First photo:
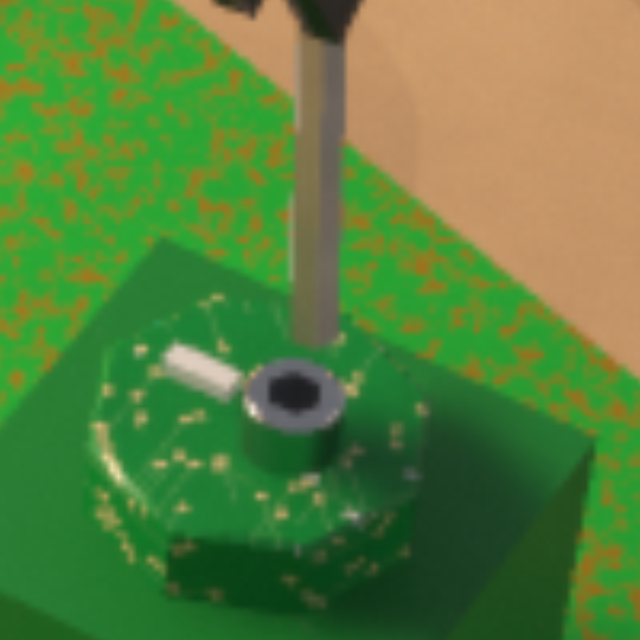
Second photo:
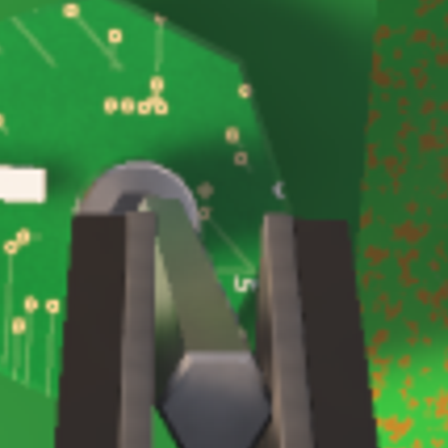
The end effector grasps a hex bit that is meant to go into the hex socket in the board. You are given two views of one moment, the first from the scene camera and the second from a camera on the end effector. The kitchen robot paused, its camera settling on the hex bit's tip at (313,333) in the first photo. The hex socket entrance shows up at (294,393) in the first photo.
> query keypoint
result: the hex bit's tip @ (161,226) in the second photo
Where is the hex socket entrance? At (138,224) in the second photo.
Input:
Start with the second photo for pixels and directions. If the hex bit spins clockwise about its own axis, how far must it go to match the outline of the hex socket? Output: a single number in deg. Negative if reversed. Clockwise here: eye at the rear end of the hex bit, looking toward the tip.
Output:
2
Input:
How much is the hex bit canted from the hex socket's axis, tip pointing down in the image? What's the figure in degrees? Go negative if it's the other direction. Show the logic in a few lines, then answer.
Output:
Tip at (161,226)
50 mm back along its center line: (186,307)
If it were straight, that would be at (229,290)
The difference has a component of 16.9 px down in the image
At about 14.56 px/mm, that's 16.9 / 14.56 = 1.2 mm
Its rear end leans asin(1.2 / 50) = 1° that way, so its tip points up in the image
So: -1
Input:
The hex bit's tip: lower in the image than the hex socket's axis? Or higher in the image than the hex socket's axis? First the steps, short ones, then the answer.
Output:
Tip at (161,226), hex socket at (138,224)
Gap along the axis ≈ 10.8 mm
Pushed straight in, it lands at (151,217)
Its miss has a component of 6.7 px up in the image
Scale that way ≈ 9.96 px/mm
Offset = 6.7 / 9.96 = 0.7 mm
So: Higher
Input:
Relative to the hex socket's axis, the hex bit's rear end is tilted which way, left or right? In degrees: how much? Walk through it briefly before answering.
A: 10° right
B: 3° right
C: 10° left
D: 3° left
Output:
Tip at (161,226)
50 mm back along its center line: (186,307)
If it were straight, that would be at (229,290)
The difference has a component of 43.0 px left
At about 14.46 px/mm, that's 43.0 / 14.46 = 3.0 mm
Its rear end leans asin(3.0 / 50) = 3° that way, so its tip points right
So: D
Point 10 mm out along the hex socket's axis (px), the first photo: (301,337)
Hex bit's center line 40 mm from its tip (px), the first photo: (319,95)
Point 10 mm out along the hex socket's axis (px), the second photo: (146,233)
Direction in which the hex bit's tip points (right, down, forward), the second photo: [-0.01, -0.14, 0.99]
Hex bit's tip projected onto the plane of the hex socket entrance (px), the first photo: (306,393)
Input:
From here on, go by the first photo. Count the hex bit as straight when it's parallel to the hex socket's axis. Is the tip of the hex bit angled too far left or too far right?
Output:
Too far right
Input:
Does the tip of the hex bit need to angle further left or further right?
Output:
Further left
